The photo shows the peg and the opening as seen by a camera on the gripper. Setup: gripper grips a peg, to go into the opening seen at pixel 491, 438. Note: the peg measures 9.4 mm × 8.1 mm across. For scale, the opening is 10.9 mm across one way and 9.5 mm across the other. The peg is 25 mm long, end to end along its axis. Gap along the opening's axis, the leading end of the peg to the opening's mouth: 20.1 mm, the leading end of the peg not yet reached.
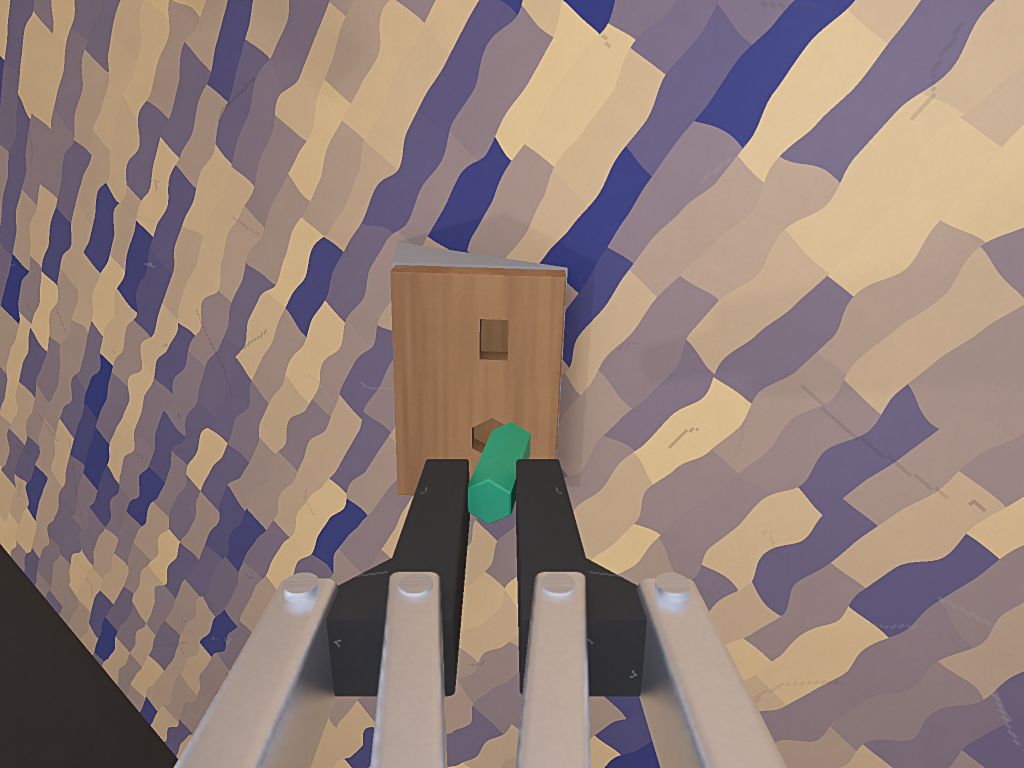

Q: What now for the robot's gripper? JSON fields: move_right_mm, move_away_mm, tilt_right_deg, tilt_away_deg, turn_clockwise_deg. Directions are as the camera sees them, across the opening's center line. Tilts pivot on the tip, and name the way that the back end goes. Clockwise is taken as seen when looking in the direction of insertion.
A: {"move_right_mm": -4.4, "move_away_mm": 9.6, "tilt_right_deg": 8, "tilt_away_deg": -1, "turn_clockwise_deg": 1}
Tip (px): (511, 441)
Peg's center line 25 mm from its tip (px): (488, 502)
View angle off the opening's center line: 26°
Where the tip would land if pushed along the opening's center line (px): (513, 403)
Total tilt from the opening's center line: 8°
